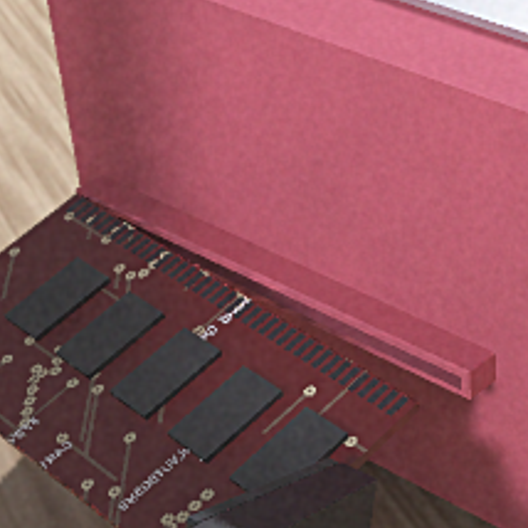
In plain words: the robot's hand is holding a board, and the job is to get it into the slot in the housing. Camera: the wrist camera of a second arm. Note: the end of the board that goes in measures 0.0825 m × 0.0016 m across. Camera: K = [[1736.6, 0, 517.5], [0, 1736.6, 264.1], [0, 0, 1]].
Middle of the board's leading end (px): (233, 291)
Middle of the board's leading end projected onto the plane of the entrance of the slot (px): (254, 278)
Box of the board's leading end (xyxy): [84, 196, 411, 403]
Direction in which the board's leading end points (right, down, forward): [0.67, -0.62, 0.42]
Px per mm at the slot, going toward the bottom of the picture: 6.5
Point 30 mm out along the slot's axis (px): (103, 378)
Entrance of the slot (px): (255, 286)
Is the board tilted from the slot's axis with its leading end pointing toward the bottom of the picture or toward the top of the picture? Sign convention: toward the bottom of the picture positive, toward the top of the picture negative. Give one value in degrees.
-9
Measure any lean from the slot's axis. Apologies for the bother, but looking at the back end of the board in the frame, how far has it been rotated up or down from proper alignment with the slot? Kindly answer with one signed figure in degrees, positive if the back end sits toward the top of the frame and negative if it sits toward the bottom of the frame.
-9°
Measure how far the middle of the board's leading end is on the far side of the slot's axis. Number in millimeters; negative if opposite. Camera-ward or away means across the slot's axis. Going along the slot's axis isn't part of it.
-0.9
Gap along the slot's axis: 4.3 mm
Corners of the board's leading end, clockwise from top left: (84, 196), (408, 396), (411, 403), (87, 203)
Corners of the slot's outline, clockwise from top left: (84, 200), (453, 373), (454, 386), (86, 212)
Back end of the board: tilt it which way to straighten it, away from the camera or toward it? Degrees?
Toward the camera, 15°
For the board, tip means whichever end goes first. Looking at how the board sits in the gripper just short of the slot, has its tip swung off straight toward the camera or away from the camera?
Its tip has swung 15° toward the camera.
